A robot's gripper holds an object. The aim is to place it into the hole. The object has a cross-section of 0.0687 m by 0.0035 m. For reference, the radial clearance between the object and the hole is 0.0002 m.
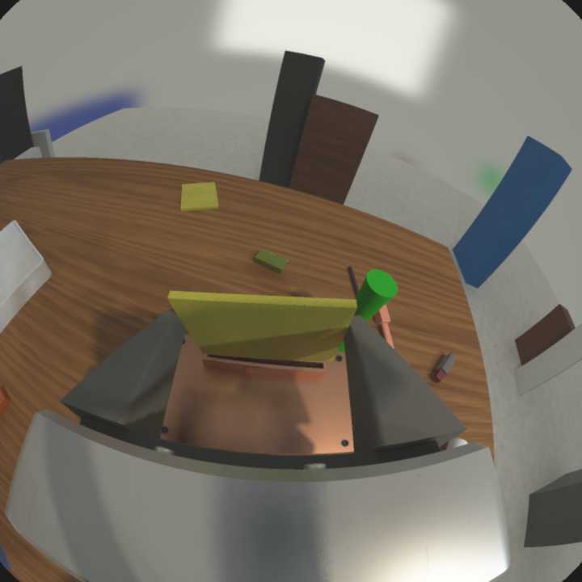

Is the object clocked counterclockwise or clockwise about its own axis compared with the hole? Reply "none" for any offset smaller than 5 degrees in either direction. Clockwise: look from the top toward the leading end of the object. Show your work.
Across its leading end, its midline runs from [203, 350] to [332, 358]
Matched to the hole, that would run from [203, 352] to [332, 356]
So it's rolled about 2° clockwise
Answer: none
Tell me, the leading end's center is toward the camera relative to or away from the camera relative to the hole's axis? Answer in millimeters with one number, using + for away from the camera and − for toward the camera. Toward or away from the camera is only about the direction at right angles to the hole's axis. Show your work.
Leading end at [266, 356], hole at [266, 361]
Gap along the axis ≈ 15.4 mm
Pushed straight in, it lands at [263, 366]
Its miss has a component of 6.1 px toward the camera
Scale that way ≈ 1.59 px/mm
Offset = 6.1 / 1.59 = 3.8 mm
Answer: -3.8
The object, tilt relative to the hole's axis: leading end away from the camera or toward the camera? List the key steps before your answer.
Leading end at [266, 356]
50 mm back along its center line: [258, 300]
If it were straight, that would be at [284, 300]
The difference has a component of 6.7 px toward the camera
At about 2.32 px/mm, that's 6.7 / 2.32 = 2.9 mm
Its top leans asin(2.9 / 50) = 3° that way, so its leading end points away from the camera
Answer: away
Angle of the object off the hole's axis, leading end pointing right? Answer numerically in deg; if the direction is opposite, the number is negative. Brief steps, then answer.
Leading end at [266, 356]
50 mm back along its center line: [258, 300]
If it were straight, that would be at [284, 300]
The difference has a component of 25.3 px left
At about 2.88 px/mm, that's 25.3 / 2.88 = 8.8 mm
Its top leans asin(8.8 / 50) = 10° that way, so its leading end points right
Answer: +10
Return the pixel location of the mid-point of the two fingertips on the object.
[262, 319]
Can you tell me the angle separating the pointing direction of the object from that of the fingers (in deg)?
78 degrees
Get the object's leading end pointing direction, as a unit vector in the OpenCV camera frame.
[-0.03, 0.61, 0.79]
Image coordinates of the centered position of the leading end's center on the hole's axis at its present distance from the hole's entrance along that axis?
[270, 350]
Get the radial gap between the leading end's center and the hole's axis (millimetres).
4.0 mm
